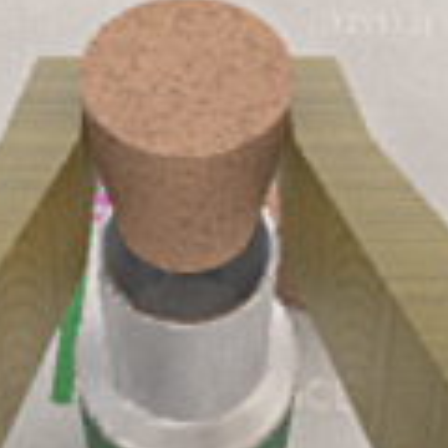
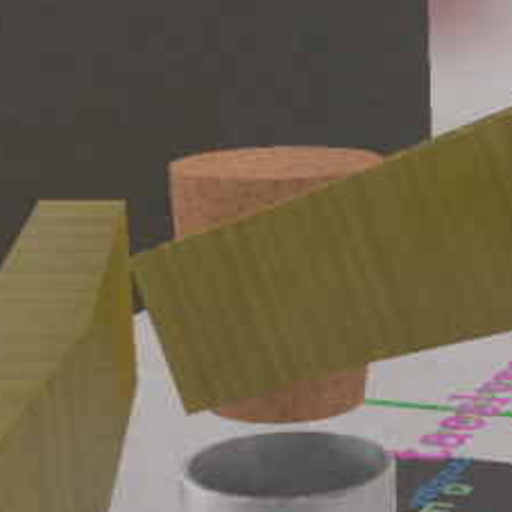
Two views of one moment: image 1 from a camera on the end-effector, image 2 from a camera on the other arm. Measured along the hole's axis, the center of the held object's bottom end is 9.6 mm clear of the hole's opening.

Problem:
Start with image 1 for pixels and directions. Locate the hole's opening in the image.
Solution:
(186, 242)
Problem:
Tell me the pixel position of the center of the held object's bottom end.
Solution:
(186, 210)
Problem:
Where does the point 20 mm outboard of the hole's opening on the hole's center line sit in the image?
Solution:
(186, 173)
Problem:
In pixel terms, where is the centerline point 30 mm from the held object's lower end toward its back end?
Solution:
(186, 94)
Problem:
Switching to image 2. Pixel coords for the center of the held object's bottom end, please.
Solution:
(284, 399)
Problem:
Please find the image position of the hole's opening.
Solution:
(286, 462)
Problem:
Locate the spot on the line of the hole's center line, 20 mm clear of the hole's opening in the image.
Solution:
(281, 330)
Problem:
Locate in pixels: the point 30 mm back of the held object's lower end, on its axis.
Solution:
(277, 197)
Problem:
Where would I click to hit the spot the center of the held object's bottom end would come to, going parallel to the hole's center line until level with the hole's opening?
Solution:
(286, 462)
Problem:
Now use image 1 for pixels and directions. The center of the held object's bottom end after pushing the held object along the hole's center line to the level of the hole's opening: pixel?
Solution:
(186, 242)
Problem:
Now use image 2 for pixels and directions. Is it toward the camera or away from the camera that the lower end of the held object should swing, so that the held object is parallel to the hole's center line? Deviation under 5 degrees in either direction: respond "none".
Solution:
none
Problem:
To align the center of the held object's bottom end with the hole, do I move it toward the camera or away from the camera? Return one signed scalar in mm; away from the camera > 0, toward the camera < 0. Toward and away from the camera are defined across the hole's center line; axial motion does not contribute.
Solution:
0
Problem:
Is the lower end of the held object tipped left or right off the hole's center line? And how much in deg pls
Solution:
0 degrees
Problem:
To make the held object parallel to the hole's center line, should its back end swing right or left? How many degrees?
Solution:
0 degrees
